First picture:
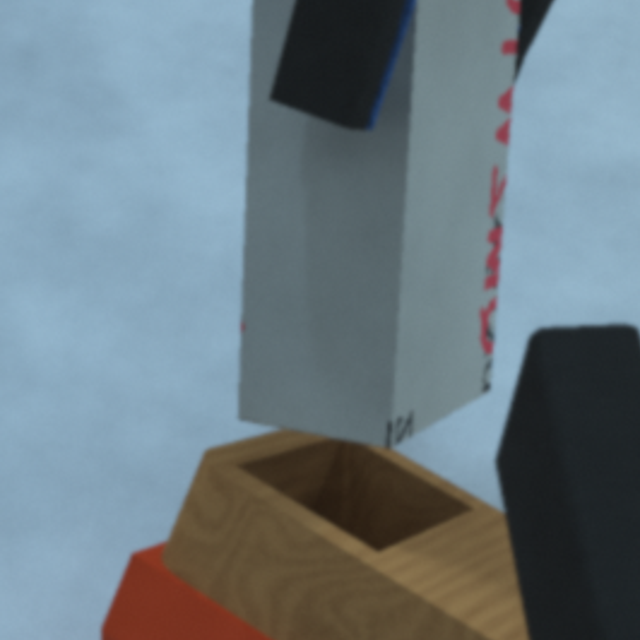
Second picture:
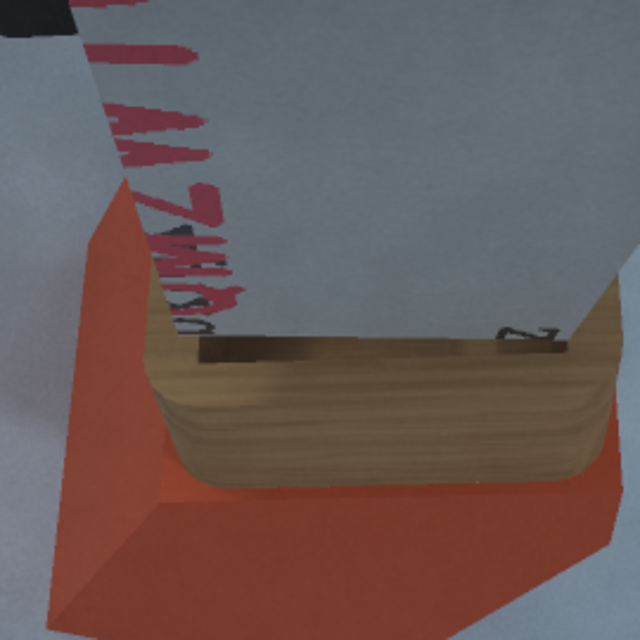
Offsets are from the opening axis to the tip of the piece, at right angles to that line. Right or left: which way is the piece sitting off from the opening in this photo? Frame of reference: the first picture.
left
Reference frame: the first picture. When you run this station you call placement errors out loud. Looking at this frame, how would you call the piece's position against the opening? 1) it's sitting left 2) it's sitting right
1
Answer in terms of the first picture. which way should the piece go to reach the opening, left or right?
right
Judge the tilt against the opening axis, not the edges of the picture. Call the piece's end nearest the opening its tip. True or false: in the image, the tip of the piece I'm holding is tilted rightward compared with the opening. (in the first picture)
True
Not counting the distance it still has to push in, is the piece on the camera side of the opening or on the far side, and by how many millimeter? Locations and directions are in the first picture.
On the far side, 1.7 mm.
